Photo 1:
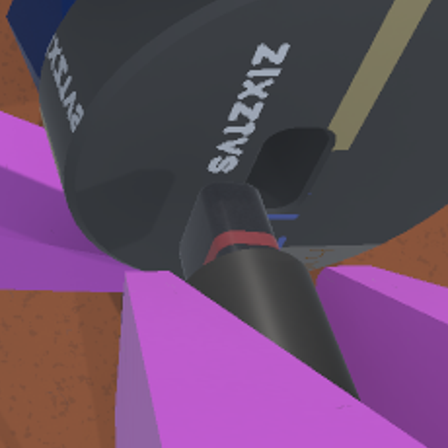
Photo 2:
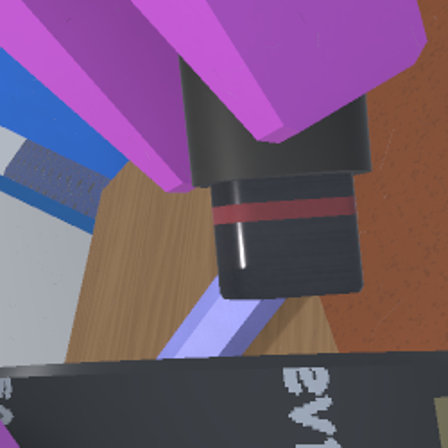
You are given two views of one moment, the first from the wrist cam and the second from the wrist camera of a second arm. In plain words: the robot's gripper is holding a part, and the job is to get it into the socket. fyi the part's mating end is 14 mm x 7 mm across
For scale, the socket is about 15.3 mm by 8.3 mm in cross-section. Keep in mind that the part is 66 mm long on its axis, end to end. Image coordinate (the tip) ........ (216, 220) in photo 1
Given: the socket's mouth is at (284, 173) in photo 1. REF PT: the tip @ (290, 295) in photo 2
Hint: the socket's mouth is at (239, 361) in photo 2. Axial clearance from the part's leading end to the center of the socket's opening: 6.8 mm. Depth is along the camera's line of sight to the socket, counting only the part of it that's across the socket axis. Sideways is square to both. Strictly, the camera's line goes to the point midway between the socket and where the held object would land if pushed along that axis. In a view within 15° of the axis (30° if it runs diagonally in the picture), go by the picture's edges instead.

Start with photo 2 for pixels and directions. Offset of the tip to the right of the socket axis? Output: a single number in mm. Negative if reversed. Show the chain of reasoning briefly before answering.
Tip at (290, 295), socket at (239, 361)
Gap along the axis ≈ 6.8 mm
Pushed straight in, it lands at (298, 358)
Its miss has a component of 58.8 px to the right
Scale that way ≈ 9.71 px/mm
Offset = 58.8 / 9.71 = 6.1 mm
=> +6.1
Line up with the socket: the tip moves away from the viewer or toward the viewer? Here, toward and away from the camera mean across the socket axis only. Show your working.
Photo 2: tip at (290, 295), socket at (239, 361)
Photo 1: tip at (216, 220), socket at (284, 173)
Let g be the gap along the axis, d the offset away from photo 2's camera, and s the offset to the right in photo 2
s ≈ 6.1 mm
In photo 2 it looks 6.9 mm out along the axis: 1.0 g - 0.02 d = 6.9
In photo 1 it looks 2.1 mm out along the axis: 0.8 g + 0.53 d + 0.26 s = 2.1
Solving: g = 6.7 mm, d = -9.2 mm
=> away
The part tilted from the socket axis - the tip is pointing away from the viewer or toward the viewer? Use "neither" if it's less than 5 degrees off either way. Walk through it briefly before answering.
Tip at (290, 295)
10 mm back along its center line: (282, 204)
If it were straight, that would be at (279, 205)
The difference has a component of 2.4 px toward the viewer
At about 1.66 px/mm, that's 2.4 / 1.66 = 1.4 mm
Its back end leans asin(1.4 / 10) = 8° that way, so its tip points away from the viewer
=> away
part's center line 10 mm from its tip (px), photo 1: (235, 283)
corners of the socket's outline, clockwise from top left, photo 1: (272, 131), (338, 130), (295, 211), (234, 212)
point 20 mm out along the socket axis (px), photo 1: (354, 302)
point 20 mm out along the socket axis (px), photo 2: (221, 199)
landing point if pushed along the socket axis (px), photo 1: (198, 180)
